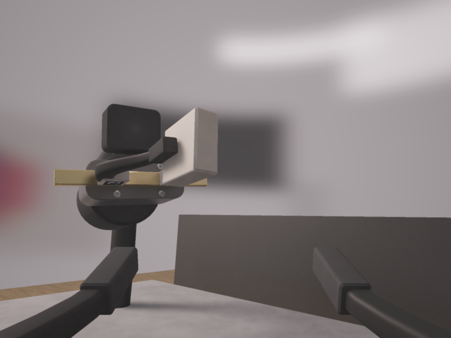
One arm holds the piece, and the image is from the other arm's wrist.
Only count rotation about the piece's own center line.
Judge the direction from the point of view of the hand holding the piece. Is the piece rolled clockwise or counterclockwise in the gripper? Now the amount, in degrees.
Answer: counterclockwise, 6.2°
